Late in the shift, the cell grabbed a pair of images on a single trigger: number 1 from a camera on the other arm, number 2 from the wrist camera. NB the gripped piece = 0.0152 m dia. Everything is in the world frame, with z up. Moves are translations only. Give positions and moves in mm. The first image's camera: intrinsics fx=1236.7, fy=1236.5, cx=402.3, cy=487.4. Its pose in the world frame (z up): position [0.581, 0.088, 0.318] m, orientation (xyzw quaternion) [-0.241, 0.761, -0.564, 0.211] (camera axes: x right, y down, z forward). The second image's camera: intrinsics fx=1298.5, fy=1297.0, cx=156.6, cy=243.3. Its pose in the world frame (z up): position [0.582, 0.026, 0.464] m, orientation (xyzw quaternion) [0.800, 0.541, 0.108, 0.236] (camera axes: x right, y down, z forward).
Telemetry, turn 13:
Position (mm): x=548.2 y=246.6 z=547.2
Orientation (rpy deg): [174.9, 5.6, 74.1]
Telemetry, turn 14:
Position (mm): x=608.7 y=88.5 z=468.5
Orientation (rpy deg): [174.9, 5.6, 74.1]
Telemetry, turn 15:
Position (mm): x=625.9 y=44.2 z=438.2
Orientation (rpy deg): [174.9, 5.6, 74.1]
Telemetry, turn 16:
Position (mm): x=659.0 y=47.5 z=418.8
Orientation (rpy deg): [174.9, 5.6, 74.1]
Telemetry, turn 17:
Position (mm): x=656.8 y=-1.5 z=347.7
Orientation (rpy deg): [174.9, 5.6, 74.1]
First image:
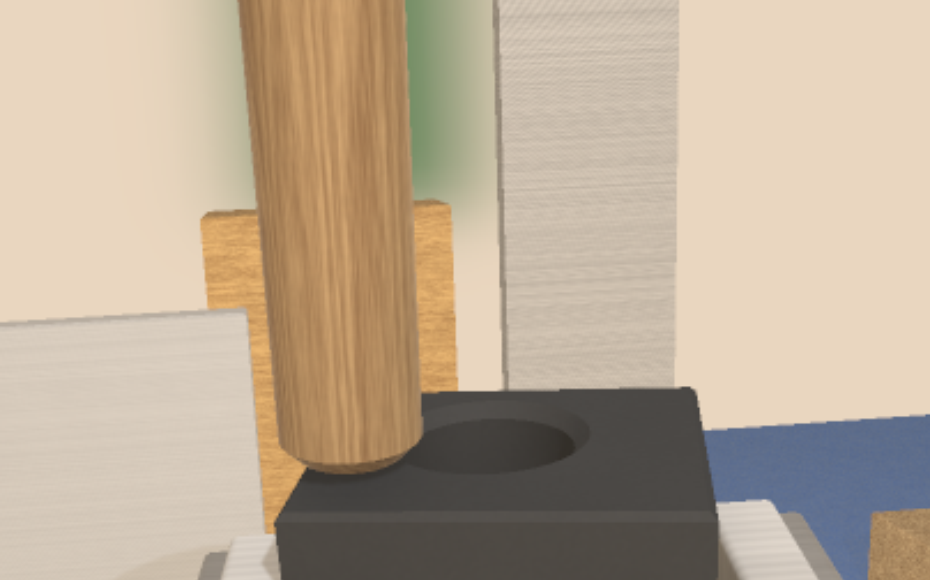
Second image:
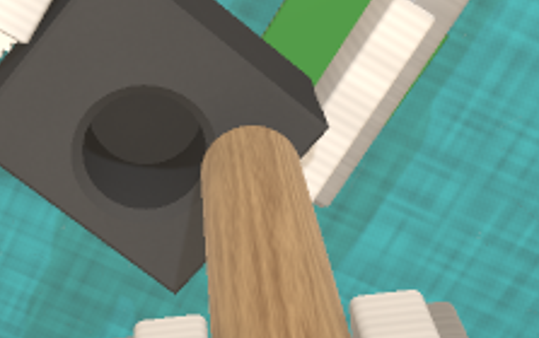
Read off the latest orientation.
[174.9, 5.6, 74.1]

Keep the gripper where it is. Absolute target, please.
x=656.8 y=-1.5 z=347.7

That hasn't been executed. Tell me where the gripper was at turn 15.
x=625.9 y=44.2 z=438.2

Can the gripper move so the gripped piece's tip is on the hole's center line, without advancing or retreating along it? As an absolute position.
x=649.0 y=-15.7 z=348.9
